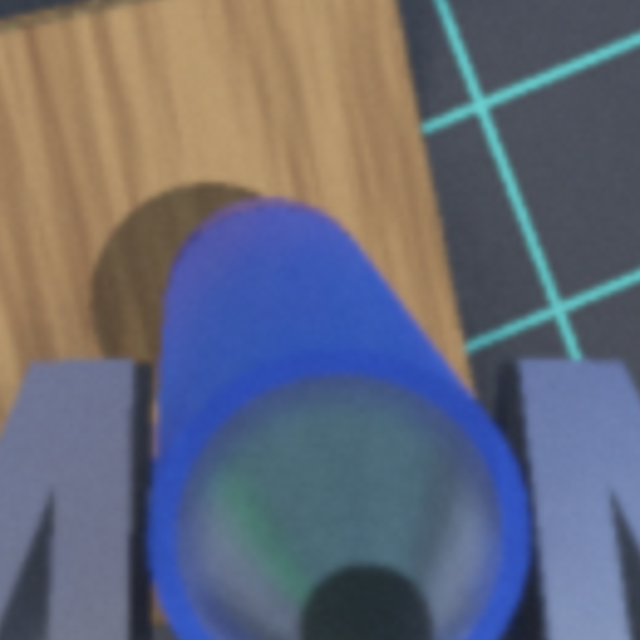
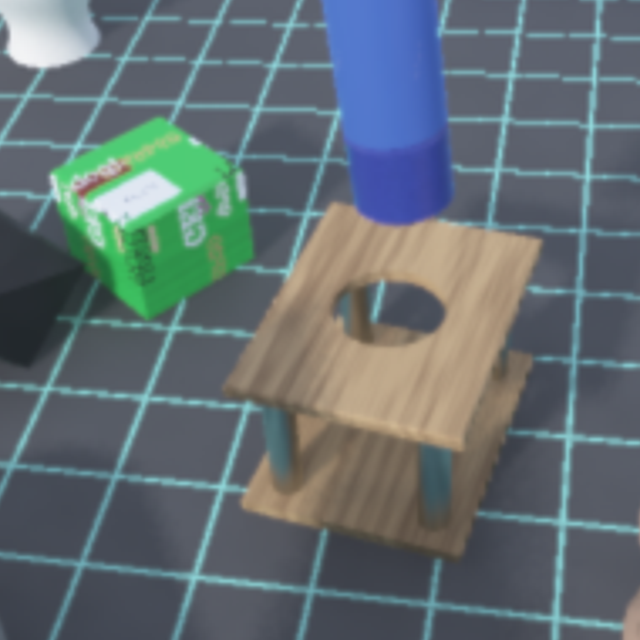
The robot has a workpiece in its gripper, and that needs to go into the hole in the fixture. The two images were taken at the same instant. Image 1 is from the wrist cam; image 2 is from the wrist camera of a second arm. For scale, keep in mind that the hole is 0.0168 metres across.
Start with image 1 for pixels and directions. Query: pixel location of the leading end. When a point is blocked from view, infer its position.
[269, 300]

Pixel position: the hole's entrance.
[207, 301]

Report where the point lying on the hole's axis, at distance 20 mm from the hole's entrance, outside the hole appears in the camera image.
[244, 330]

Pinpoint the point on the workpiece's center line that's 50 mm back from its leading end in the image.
[294, 385]

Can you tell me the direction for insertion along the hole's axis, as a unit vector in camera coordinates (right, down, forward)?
[-0.09, -0.17, 0.98]

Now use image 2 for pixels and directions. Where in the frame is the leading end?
[404, 201]

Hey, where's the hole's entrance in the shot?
[389, 307]

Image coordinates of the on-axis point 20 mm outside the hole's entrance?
[386, 195]

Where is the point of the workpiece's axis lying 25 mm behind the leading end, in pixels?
[383, 28]

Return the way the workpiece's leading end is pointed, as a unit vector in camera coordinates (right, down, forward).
[0.15, 0.72, 0.67]

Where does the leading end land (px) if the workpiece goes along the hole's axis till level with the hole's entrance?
[406, 304]

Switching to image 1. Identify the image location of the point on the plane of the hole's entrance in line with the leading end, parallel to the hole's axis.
[233, 276]

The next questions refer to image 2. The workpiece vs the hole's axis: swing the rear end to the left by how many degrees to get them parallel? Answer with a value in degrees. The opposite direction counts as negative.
-5

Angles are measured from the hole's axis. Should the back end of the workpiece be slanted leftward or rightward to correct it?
It should be slanted rightward.

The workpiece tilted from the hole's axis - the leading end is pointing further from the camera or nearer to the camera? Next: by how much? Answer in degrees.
nearer, 4°

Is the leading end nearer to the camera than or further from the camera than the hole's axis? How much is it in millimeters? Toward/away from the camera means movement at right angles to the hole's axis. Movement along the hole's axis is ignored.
further, 0.6 mm

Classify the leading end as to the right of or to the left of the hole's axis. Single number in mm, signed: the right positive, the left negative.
2.5

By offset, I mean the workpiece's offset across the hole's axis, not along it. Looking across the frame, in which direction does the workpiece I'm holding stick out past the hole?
To the right.

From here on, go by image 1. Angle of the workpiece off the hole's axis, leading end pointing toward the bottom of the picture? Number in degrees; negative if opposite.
1

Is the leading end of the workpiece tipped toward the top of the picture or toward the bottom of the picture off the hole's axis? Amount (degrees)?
down, 1°
